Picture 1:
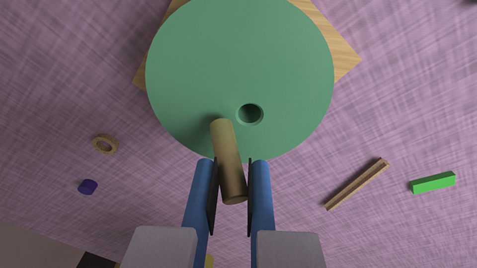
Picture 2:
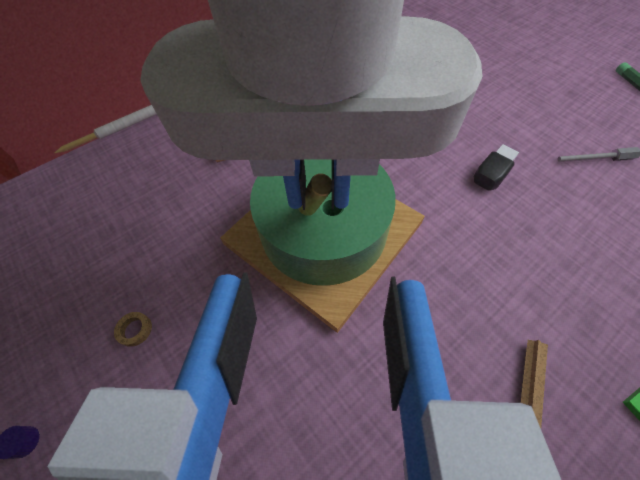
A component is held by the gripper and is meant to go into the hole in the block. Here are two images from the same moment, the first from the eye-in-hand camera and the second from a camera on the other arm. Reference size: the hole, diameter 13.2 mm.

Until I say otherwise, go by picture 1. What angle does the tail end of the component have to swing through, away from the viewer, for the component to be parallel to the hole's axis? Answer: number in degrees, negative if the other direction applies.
-19

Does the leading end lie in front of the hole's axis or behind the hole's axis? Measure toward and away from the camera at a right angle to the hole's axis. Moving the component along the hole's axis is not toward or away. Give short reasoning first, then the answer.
Picture 1: leading end at (220, 124), hole at (249, 115)
Picture 2: leading end at (307, 206), hole at (332, 206)
Let g be the gap along the axis, d the offset away from picture 1's camera, and s the offset to the right in picture 1
s ≈ -15.7 mm
In picture 1 it looks 4.7 mm out along the axis: 0.54 g + 0.83 d + 0.1 s = 4.7
In picture 2 it looks 0.0 mm out along the axis: 0.58 g - 0.81 d - 0.05 s = 0.0
Solving: g = 4.8 mm, d = 4.4 mm
Final answer: behind

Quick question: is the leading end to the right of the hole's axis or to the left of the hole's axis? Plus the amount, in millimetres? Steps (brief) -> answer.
Leading end at (220, 124), hole at (249, 115)
Gap along the axis ≈ 4.8 mm
Pushed straight in, it lands at (221, 119)
Its miss has a component of 27.6 px to the left
Scale that way ≈ 1.76 px/mm
Offset = 27.6 / 1.76 = 15.7 mm
Final answer: 15.7 mm left

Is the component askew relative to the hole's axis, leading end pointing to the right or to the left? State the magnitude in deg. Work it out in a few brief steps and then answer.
Leading end at (220, 124)
30 mm back along its center line: (231, 174)
If it were straight, that would be at (213, 163)
The difference has a component of 17.5 px to the right
At about 2.18 px/mm, that's 17.5 / 2.18 = 8.0 mm
Its tail end leans asin(8.0 / 30) = 15° that way, so its leading end points to the left
Final answer: 15 degrees left
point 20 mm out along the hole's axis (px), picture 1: (249, 137)
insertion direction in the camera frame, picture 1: [0.04, -0.62, 0.78]
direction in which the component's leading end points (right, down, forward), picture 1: [-0.21, -0.83, 0.52]
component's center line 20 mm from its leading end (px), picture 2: (313, 197)
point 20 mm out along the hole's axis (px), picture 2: (332, 187)
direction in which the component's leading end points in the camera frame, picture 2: [-0.23, 0.19, 0.95]
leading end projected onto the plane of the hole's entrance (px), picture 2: (307, 210)
